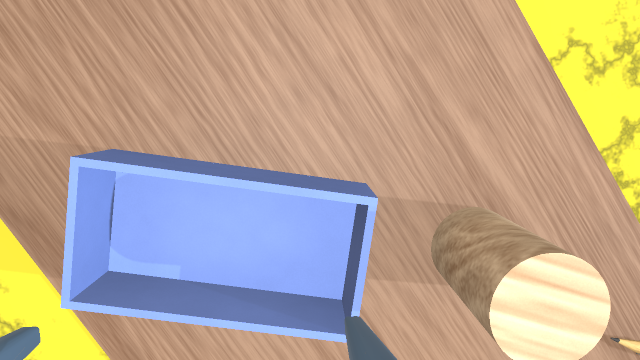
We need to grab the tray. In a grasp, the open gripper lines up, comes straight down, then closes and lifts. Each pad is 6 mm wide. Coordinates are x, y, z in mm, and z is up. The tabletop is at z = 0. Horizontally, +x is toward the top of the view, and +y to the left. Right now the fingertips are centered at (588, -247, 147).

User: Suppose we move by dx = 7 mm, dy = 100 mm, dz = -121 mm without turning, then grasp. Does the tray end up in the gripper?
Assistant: Yes

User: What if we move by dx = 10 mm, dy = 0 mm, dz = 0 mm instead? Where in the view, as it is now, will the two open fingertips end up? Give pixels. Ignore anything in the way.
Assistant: (36, 297) and (345, 287)

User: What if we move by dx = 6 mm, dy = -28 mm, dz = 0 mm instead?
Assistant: (146, 312) and (450, 302)

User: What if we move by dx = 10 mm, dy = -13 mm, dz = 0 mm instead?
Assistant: (86, 298) and (393, 289)

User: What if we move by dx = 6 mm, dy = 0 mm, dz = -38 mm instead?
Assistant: (103, 265) and (337, 258)

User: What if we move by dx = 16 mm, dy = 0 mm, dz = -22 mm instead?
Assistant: (77, 251) and (339, 243)

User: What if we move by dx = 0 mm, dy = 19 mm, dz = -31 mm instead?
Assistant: (37, 290) and (281, 283)

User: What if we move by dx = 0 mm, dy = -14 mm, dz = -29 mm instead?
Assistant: (136, 292) and (381, 284)
